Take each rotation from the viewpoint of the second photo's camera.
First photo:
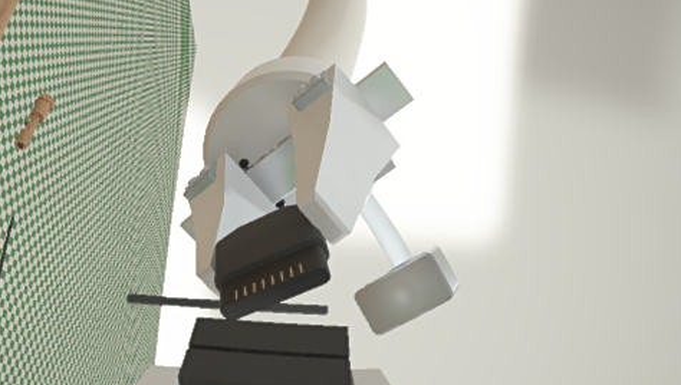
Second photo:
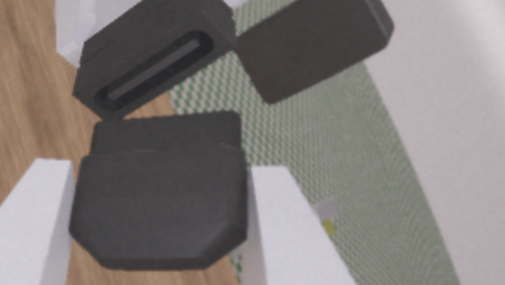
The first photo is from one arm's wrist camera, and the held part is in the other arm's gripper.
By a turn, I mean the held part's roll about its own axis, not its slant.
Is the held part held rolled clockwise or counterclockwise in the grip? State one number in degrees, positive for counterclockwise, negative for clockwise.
14.8
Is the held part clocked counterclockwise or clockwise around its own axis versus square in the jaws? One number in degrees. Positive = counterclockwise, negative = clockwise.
14.8
